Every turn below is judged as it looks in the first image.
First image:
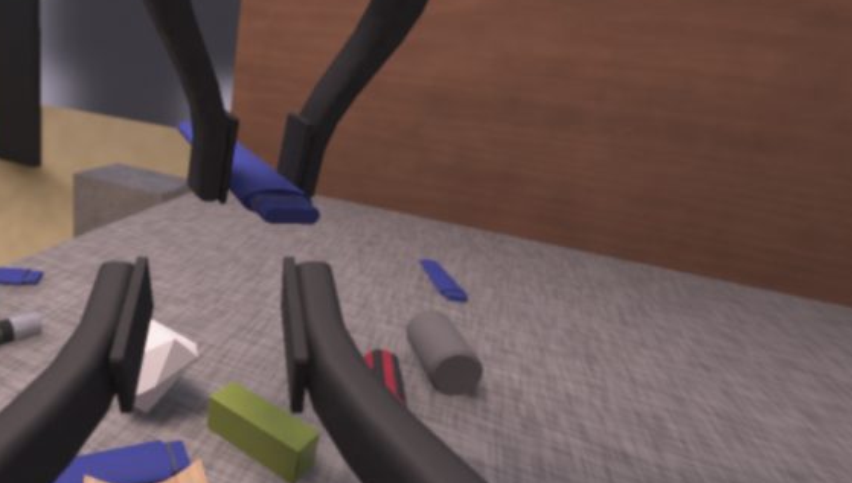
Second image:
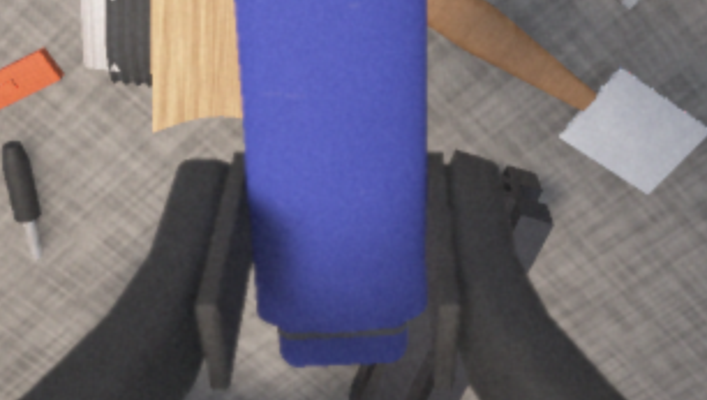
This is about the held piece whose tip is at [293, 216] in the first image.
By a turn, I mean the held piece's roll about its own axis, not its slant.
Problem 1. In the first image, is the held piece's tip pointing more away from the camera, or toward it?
toward

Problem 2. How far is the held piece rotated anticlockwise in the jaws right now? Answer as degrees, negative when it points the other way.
-3
